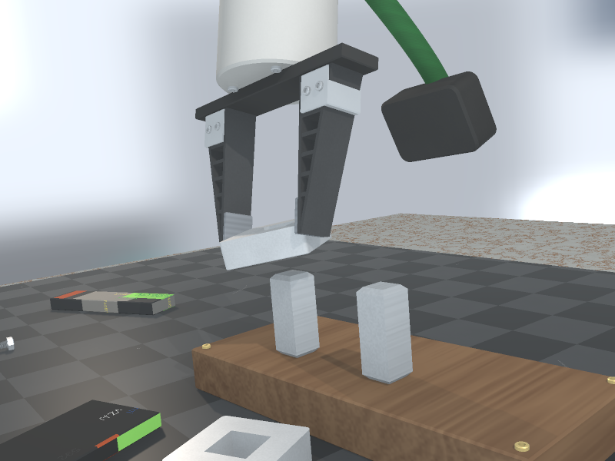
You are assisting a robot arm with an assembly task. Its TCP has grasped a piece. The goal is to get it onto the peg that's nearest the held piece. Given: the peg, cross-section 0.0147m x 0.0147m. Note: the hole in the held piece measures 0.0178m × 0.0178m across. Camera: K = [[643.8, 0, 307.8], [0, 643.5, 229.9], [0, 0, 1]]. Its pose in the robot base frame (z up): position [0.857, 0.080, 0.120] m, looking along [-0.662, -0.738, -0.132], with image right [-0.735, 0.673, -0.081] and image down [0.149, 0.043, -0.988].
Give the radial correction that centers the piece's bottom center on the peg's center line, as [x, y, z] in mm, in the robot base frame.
[-4.9, 0.2, 0.0]

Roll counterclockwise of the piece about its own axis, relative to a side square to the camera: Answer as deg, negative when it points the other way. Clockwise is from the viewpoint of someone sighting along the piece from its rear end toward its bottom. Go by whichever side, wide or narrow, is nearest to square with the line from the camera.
-21

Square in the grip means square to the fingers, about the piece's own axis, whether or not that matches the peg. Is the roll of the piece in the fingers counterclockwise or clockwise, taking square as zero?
Counterclockwise

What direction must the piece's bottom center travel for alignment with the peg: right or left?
Right

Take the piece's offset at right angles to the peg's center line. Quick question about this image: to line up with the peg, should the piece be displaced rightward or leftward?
It should be displaced rightward.

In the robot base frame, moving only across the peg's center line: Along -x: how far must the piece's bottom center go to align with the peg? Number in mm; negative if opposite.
+5

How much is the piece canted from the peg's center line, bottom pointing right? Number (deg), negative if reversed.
+9

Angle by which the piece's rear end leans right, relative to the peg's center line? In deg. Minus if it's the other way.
-9

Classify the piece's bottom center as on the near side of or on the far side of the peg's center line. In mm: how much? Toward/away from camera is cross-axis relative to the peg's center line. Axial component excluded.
Can't tell exactly from this view: somewhere between 10 mm to the near side and 1 mm to the far side. A closer look or another angle would help.

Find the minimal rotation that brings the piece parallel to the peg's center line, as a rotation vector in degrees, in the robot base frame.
[-8, -6, 0]

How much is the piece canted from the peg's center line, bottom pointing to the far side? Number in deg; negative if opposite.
-3

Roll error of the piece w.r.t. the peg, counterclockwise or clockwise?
Counterclockwise
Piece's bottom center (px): (281, 253)
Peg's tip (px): (291, 272)
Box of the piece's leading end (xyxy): [225, 237, 332, 271]
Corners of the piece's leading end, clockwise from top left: (225, 271), (257, 253), (332, 237), (309, 253)
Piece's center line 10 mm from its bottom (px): (275, 232)
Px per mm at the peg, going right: 2.1
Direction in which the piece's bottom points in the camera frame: [0.24, 0.97, 0.09]
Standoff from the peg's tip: 10 mm
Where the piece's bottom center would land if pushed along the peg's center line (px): (283, 274)
